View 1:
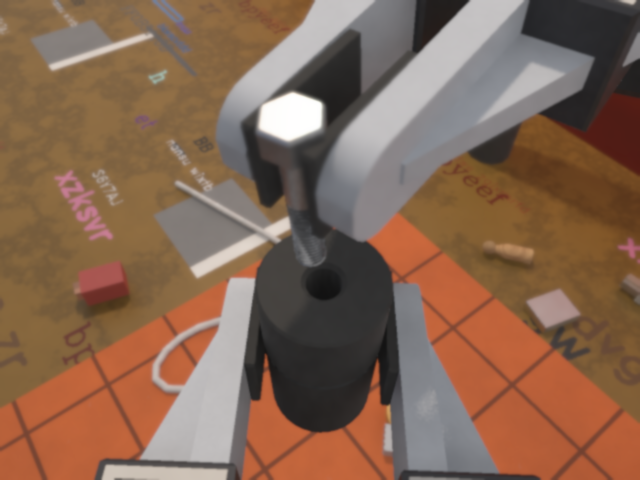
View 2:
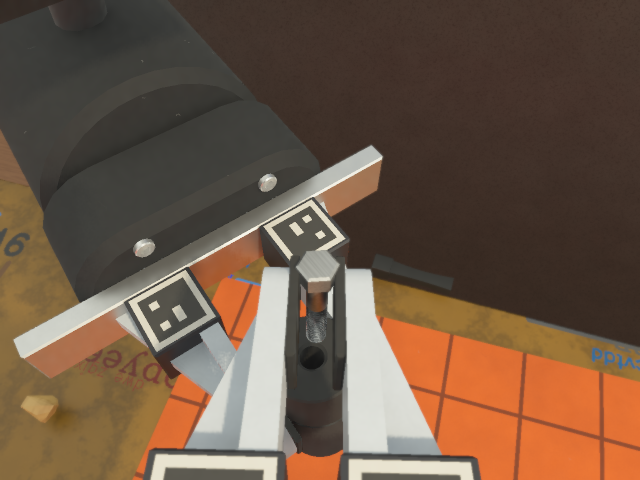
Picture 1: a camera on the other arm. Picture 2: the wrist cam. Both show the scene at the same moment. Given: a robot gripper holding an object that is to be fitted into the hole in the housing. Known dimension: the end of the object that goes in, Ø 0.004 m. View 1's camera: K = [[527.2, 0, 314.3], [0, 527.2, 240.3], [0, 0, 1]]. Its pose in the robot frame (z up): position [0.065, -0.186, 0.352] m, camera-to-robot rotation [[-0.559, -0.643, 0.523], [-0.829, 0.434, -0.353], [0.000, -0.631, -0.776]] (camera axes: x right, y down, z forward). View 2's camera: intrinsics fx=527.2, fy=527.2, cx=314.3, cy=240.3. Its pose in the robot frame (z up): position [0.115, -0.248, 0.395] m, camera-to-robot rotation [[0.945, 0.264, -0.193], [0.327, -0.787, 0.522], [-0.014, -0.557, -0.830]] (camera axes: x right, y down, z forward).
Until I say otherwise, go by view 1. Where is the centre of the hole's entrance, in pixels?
(324, 281)
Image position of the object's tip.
(311, 254)
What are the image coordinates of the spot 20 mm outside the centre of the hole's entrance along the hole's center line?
(326, 186)
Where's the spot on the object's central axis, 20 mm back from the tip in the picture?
(294, 139)
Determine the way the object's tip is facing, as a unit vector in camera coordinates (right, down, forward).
[0.08, 0.58, 0.81]
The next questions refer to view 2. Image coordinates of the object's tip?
(316, 334)
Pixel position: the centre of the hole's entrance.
(311, 356)
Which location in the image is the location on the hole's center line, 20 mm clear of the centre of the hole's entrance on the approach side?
(305, 308)
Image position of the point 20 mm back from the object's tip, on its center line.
(317, 274)
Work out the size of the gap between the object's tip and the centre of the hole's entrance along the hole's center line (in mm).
7.2 mm
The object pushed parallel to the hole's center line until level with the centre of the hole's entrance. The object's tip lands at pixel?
(317, 350)
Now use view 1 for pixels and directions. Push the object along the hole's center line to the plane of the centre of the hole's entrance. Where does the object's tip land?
(311, 283)
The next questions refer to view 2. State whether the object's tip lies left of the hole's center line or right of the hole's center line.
right
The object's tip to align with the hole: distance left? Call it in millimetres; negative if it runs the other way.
1.4
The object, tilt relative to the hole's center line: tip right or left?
left
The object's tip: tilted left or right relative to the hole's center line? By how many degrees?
left, 4°
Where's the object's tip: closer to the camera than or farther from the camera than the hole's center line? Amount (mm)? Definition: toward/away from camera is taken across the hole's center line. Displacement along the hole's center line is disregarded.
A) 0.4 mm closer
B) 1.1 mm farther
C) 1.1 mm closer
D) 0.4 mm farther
B
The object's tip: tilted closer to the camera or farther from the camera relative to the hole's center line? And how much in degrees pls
closer, 2°
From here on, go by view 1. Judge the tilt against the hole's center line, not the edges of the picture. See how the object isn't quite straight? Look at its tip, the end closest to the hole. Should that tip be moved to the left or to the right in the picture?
Left
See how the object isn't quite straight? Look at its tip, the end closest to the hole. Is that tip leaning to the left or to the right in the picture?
Right
